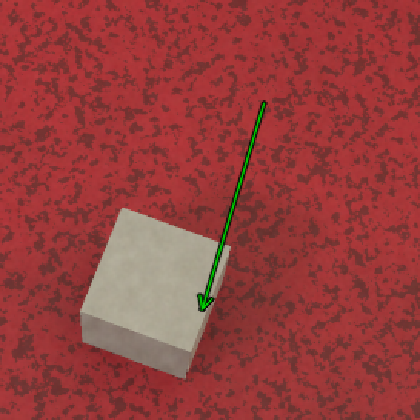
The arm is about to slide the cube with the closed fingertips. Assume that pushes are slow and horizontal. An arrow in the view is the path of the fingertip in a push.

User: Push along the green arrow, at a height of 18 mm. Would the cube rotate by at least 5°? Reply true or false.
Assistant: true
